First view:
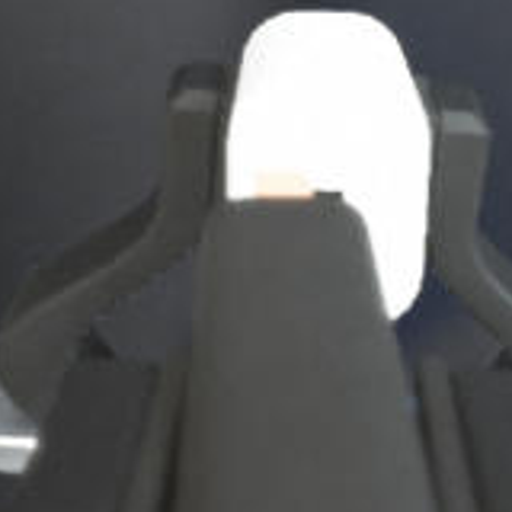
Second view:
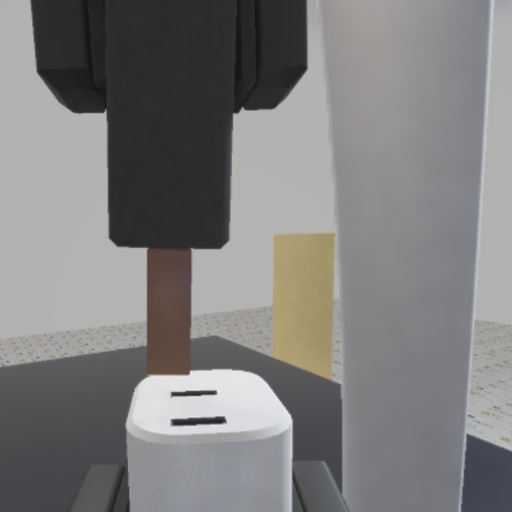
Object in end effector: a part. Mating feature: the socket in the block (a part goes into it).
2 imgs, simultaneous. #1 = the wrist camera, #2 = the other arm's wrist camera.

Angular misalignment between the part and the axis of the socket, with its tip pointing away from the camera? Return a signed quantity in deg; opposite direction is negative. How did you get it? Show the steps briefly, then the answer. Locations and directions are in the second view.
Tip at (168, 363)
50 mm back along its center line: (171, 25)
If it were straight, that would be at (157, 31)
The difference has a component of 7.0 px nearer to the camera
At about 3.37 px/mm, that's 7.0 / 3.37 = 2.1 mm
Its back end leans asin(2.1 / 50) = 2° that way, so its tip points further from the camera
Answer: +2
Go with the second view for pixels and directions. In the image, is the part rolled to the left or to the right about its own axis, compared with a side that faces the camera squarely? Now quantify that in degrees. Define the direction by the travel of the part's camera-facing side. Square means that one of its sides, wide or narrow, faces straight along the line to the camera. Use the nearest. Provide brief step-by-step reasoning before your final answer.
Across its tip, its midline runs from (149, 363) to (188, 363)
Square to the camera, that would run from (149, 363) to (188, 363)
So it's rolled about 0°
Answer: 0°
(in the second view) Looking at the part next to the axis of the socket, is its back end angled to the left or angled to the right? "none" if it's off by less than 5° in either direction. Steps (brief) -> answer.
Tip at (168, 363)
50 mm back along its center line: (171, 25)
If it were straight, that would be at (157, 31)
The difference has a component of 14.1 px to the right
At about 6.92 px/mm, that's 14.1 / 6.92 = 2.0 mm
Its back end leans asin(2.0 / 50) = 2° that way, so its tip points to the left
Answer: none
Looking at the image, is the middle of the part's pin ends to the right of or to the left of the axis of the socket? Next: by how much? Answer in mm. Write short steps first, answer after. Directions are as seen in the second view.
Tip at (168, 363), socket at (195, 406)
Gap along the axis ≈ 5.4 mm
Pushed straight in, it lands at (169, 395)
Its miss has a component of 25.6 px to the left
Scale that way ≈ 6.37 px/mm
Offset = 25.6 / 6.37 = 4.0 mm
Answer: Left, 4.0 mm
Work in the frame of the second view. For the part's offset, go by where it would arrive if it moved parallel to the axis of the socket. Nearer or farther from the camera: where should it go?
nearer
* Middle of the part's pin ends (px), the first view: (279, 223)
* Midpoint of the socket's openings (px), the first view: (311, 247)
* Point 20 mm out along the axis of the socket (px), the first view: (314, 330)
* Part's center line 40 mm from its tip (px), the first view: (292, 447)
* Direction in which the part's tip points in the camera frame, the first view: [-0.05, -0.29, 0.96]
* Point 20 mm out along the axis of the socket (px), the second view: (192, 273)
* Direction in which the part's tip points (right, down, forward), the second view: [-0.02, 0.99, 0.17]
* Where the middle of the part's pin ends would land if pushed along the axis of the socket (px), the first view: (280, 204)
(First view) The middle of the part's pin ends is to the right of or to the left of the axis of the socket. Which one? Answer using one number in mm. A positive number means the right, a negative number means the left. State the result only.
-3.8
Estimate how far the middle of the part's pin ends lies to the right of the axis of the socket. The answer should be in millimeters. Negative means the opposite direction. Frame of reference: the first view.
-3.8
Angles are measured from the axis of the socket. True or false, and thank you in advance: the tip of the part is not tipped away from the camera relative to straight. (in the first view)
True
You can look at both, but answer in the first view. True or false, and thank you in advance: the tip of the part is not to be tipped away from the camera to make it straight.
False
